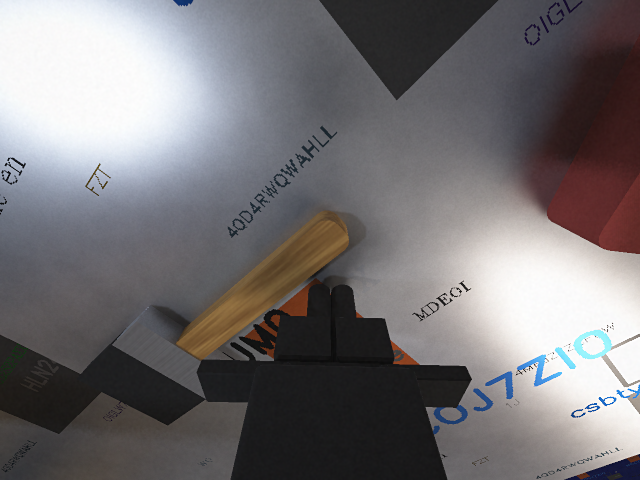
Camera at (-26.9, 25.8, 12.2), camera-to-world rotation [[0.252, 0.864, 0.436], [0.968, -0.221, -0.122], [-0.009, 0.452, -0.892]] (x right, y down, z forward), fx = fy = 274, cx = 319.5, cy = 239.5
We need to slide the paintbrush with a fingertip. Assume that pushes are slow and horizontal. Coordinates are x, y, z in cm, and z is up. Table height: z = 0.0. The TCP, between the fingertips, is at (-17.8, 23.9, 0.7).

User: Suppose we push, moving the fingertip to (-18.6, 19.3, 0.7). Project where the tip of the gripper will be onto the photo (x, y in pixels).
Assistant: (242, 304)

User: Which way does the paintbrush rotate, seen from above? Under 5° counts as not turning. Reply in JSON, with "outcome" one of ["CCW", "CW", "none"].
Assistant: {"outcome": "CCW"}

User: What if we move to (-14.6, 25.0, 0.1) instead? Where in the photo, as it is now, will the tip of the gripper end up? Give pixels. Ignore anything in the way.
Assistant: (360, 330)
